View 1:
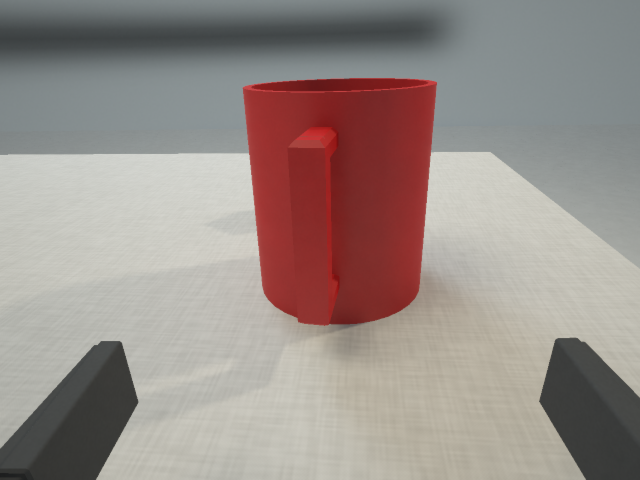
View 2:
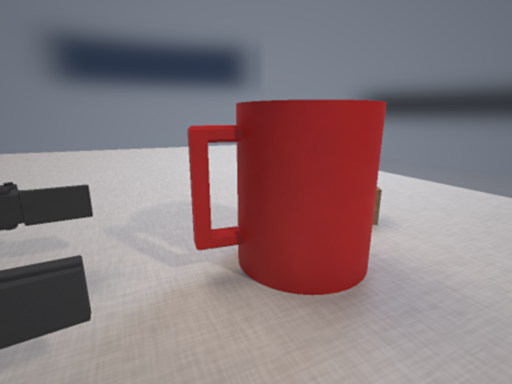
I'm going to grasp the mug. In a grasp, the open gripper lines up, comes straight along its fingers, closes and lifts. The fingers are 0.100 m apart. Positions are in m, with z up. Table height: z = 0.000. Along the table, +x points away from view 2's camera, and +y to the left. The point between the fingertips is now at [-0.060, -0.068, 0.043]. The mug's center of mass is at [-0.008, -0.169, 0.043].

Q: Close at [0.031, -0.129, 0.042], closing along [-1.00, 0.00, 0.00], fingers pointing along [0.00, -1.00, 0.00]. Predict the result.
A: A finger hits the mug on the way in.
